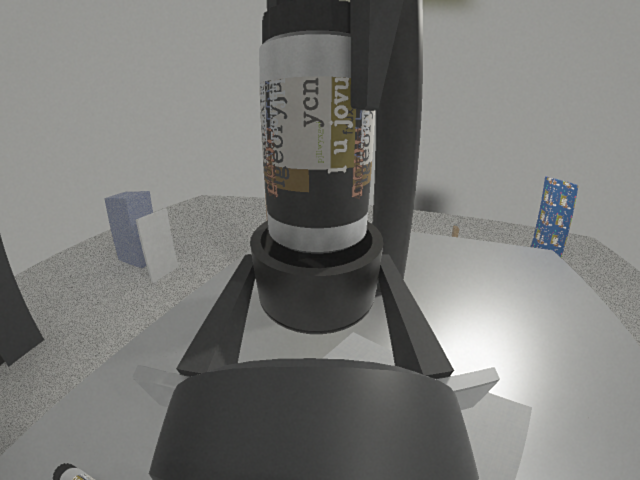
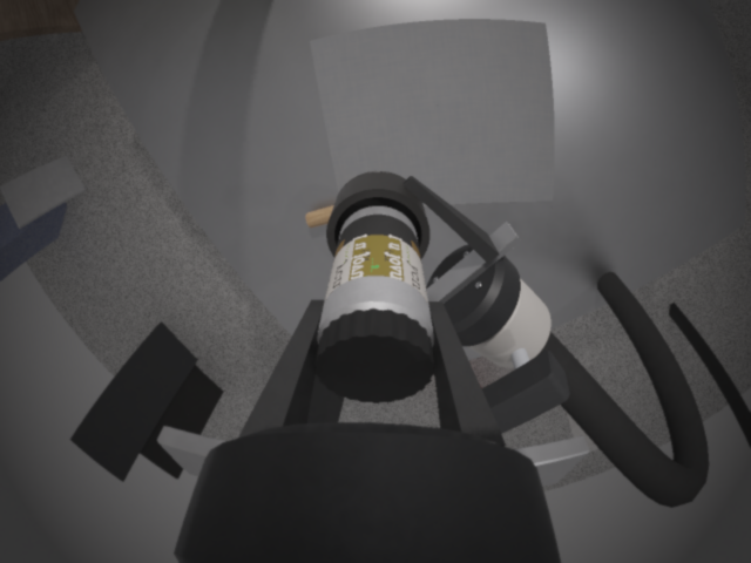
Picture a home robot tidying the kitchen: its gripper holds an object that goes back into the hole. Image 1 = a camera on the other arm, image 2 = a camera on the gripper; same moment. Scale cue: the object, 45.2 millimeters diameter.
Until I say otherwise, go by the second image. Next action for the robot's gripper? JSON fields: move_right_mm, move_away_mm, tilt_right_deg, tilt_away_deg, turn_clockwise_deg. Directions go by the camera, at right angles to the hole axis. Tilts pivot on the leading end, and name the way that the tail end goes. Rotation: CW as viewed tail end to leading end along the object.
{"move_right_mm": -0.2, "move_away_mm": 0.4, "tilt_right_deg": 0, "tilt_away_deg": 0, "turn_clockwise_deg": 0}
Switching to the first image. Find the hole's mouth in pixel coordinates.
x=316, y=235
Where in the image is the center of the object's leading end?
x=317, y=229
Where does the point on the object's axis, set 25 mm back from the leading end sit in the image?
x=317, y=177
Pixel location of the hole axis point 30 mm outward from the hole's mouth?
x=316, y=173
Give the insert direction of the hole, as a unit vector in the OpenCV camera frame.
[0.00, 0.87, 0.50]
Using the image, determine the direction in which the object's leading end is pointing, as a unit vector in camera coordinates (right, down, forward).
[0.00, 0.87, 0.50]
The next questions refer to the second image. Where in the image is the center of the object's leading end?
x=378, y=239
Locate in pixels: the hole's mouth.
x=378, y=237
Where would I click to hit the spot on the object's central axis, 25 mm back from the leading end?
x=377, y=263
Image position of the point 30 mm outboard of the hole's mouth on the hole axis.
x=377, y=266
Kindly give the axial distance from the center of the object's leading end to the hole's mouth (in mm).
3.0
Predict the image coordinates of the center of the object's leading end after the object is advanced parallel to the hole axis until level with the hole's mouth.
x=378, y=237
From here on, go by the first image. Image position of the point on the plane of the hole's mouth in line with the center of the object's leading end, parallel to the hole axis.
x=317, y=235
